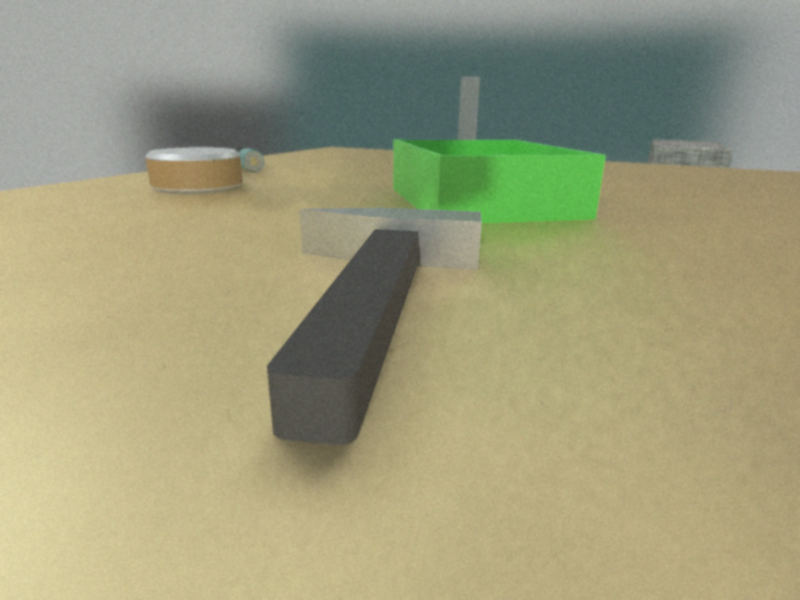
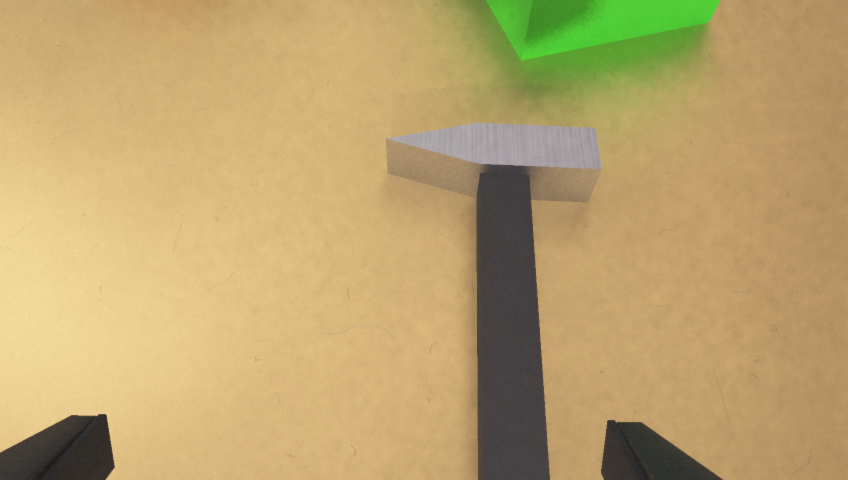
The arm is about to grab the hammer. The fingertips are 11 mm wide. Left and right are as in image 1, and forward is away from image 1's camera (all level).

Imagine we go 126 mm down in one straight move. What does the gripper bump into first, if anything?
The hammer
